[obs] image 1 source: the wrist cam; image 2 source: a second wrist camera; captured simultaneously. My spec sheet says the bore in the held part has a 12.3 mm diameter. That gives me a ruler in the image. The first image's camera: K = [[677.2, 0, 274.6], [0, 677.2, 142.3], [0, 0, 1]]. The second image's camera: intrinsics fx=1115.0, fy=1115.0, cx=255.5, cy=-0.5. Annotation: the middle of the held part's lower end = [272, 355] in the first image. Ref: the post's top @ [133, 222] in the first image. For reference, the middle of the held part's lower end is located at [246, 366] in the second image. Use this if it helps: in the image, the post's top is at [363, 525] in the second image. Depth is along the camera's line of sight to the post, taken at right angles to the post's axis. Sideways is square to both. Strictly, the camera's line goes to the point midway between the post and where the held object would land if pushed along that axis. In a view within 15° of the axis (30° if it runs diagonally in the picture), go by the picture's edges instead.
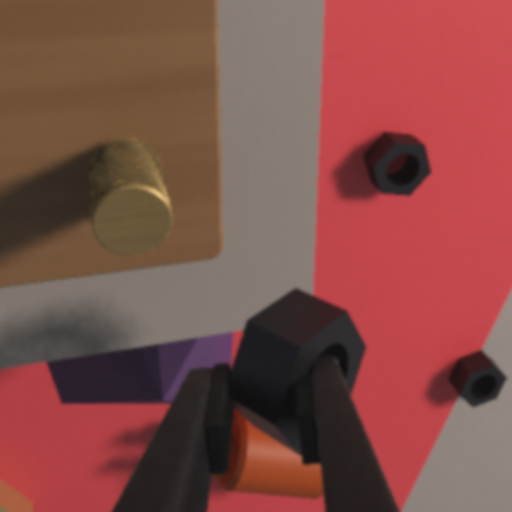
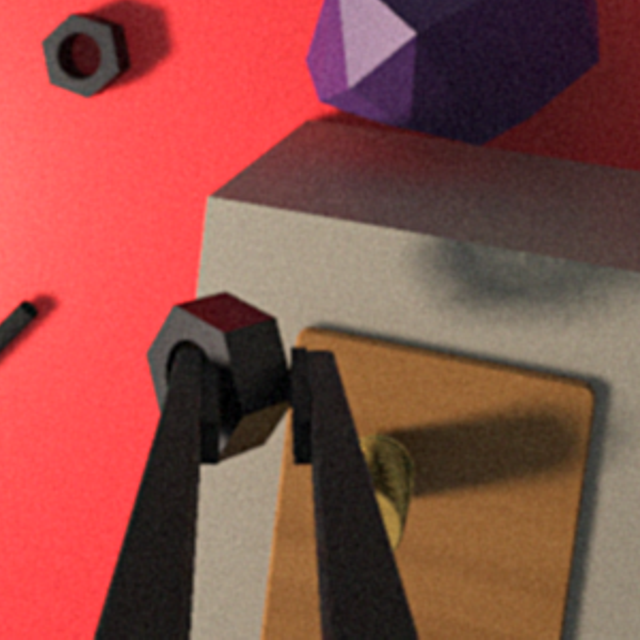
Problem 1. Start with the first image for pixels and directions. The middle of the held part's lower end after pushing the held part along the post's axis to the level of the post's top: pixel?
[262, 330]

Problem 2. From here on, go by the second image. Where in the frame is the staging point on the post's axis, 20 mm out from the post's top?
[342, 601]

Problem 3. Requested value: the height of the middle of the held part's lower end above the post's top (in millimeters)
6.2

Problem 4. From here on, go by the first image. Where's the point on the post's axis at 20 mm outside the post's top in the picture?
[145, 304]

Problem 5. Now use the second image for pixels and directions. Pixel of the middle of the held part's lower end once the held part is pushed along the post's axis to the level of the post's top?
[256, 351]

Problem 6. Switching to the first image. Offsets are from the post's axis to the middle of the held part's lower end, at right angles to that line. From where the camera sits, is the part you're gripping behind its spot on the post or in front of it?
Behind

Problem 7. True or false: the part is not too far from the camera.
False

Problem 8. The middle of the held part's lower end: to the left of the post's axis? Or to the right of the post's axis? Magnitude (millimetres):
14.3 mm right

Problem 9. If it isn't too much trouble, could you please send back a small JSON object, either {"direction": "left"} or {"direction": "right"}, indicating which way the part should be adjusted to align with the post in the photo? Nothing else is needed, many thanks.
{"direction": "left"}
